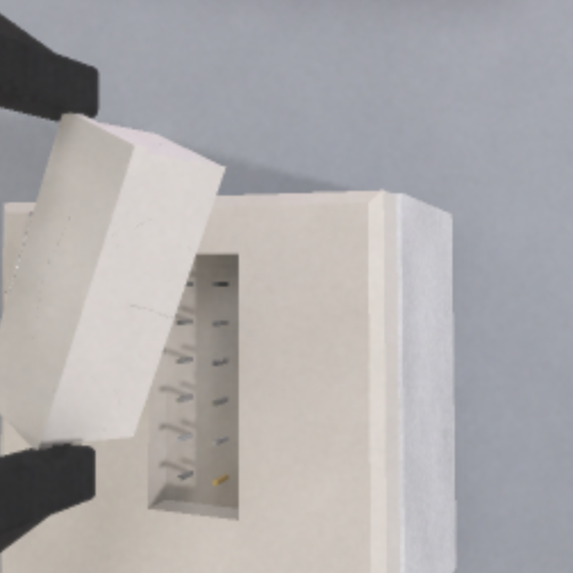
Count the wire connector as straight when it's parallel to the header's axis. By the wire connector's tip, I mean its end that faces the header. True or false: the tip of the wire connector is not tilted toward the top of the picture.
True
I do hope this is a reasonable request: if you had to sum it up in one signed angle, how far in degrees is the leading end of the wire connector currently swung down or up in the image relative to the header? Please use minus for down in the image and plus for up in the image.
-6°
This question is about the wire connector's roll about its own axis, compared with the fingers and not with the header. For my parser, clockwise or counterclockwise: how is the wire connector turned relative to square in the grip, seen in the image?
clockwise
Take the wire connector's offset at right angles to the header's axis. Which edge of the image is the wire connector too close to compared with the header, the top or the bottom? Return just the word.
top
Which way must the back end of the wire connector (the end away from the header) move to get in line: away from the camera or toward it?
Toward it
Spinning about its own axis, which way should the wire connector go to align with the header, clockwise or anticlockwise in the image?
It should go anticlockwise.
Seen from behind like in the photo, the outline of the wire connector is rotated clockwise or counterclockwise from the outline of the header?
clockwise
